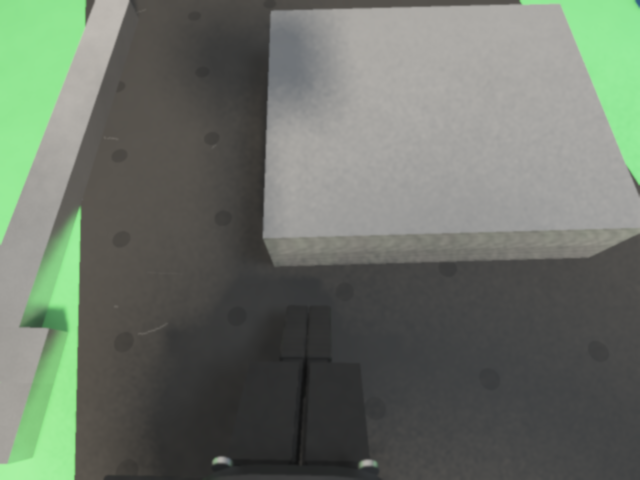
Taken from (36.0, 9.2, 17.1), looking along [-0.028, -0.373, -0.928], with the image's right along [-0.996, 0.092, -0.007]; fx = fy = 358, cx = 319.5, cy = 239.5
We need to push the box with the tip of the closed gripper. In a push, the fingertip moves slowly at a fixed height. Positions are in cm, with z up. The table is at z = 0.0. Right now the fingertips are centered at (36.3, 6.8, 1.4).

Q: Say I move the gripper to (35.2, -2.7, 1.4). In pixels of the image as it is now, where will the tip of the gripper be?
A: (316, 141)

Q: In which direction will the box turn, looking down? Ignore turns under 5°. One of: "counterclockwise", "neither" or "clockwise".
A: clockwise

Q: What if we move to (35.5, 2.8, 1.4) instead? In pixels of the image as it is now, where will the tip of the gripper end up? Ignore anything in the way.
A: (319, 237)
